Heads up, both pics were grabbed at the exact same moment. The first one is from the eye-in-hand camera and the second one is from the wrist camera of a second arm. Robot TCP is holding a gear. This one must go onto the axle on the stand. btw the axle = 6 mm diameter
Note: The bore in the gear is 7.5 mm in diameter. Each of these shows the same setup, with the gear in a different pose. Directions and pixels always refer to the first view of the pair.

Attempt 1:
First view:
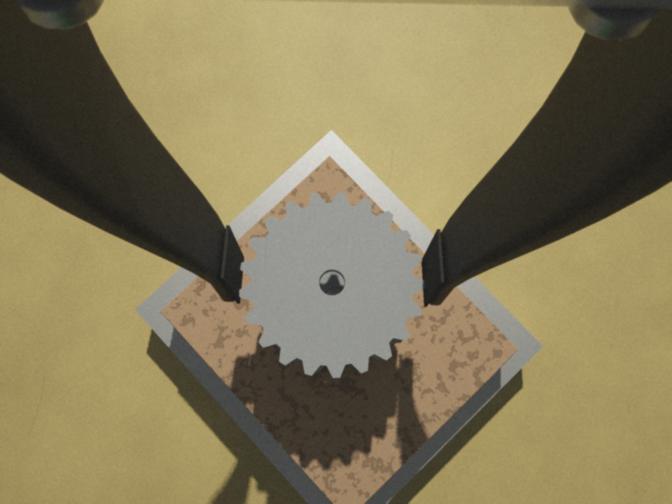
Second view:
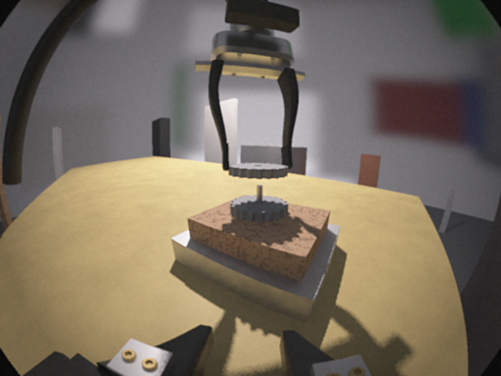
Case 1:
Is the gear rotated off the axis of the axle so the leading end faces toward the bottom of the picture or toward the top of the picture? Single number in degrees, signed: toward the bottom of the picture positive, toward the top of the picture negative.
1.3
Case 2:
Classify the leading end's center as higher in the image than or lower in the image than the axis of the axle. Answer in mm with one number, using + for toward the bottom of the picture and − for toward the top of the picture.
-3.8
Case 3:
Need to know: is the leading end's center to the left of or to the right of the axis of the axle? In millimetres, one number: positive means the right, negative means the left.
-0.8
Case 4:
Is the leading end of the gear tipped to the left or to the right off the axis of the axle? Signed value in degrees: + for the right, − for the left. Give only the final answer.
-0.5
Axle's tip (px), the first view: [334, 297]
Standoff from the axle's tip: 9.6 mm

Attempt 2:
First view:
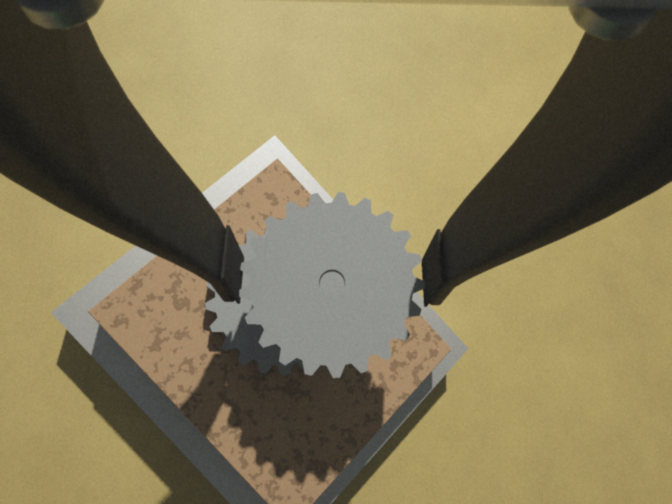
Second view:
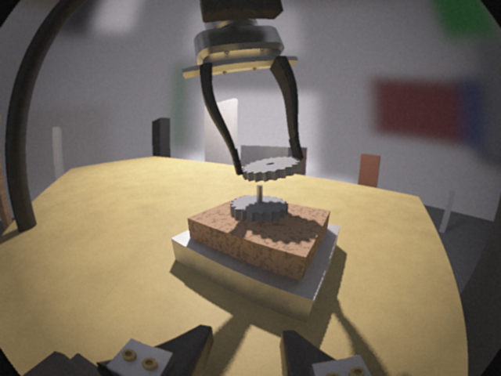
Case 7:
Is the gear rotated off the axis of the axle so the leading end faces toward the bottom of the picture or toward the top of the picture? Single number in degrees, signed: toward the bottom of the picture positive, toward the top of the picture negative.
-2.3
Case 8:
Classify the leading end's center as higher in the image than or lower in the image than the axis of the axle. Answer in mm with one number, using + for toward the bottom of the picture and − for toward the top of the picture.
-2.2
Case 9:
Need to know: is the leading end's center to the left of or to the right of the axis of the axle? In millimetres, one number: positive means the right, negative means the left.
11.5
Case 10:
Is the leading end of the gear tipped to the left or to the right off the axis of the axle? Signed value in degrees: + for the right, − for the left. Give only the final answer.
12.3
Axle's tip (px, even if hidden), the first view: [289, 293]
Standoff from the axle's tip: 11.6 mm

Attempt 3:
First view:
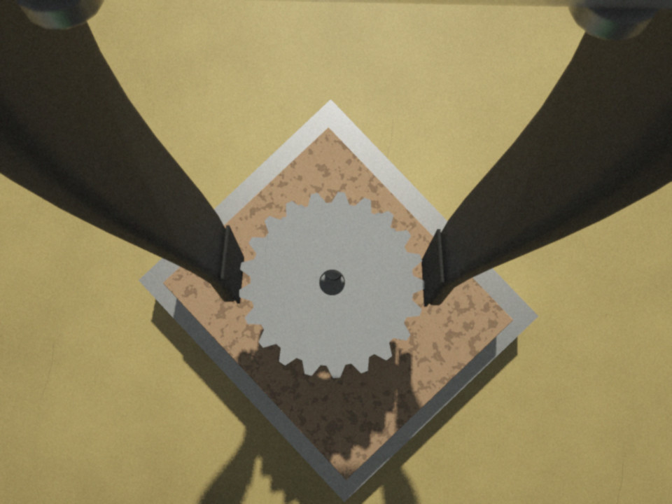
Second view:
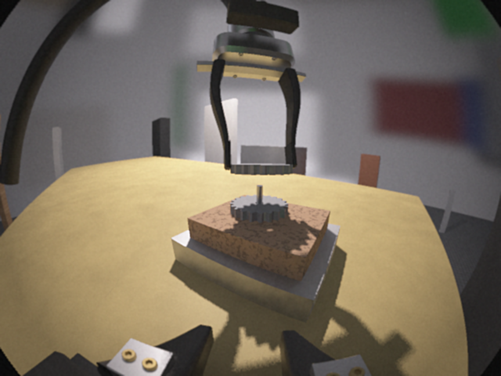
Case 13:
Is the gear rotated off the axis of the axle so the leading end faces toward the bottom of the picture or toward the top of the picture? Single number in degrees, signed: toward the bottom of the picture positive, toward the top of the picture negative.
5.8
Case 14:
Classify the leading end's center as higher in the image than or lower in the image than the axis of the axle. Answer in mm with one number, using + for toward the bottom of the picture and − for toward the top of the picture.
4.0
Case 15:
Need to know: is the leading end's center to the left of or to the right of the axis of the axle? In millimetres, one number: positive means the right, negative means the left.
-0.1
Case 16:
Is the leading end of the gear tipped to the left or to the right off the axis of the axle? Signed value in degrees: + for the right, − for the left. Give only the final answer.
-1.0
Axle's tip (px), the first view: [333, 270]
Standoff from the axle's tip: 11.9 mm
